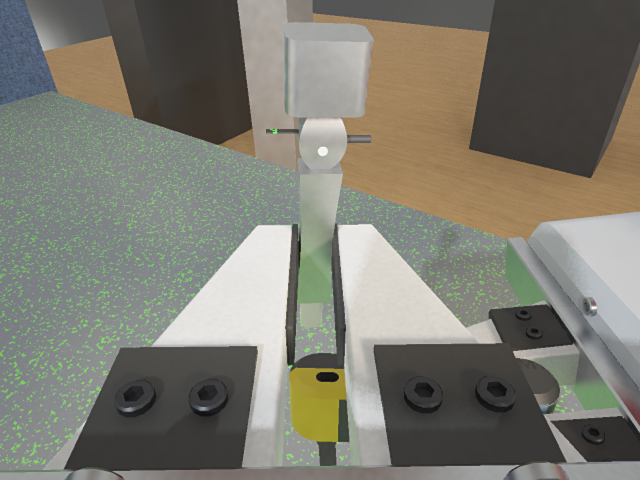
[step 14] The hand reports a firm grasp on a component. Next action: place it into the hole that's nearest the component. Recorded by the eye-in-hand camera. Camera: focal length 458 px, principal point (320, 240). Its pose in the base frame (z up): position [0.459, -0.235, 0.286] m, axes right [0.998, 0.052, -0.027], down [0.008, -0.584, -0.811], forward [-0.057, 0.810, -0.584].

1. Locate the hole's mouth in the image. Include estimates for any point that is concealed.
(327, 376)

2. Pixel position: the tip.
(310, 324)

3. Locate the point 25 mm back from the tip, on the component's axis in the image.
(315, 234)

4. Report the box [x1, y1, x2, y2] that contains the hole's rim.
[315, 371, 338, 382]

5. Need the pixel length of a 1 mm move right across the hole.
4.2

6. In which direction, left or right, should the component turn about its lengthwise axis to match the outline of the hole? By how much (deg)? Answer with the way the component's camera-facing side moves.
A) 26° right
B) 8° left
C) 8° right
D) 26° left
B

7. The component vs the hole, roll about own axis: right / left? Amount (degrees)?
8° right

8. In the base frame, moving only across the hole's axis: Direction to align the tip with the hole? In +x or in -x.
+x

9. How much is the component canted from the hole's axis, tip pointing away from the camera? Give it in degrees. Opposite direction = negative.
10

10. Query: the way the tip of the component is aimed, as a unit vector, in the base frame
[-0.08, 0.04, -1.00]

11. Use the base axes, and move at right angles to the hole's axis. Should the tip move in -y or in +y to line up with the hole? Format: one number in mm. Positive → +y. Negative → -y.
0.6

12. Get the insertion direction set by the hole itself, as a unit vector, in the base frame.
[-0.02, -0.14, -0.99]

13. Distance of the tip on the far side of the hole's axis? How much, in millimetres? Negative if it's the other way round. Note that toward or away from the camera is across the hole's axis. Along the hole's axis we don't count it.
-0.4

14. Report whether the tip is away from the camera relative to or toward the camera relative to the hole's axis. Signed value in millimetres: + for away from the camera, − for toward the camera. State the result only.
-0.4

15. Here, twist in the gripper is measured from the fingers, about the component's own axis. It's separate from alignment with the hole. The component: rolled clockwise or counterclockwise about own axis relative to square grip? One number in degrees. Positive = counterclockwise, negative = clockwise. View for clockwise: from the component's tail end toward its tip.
5
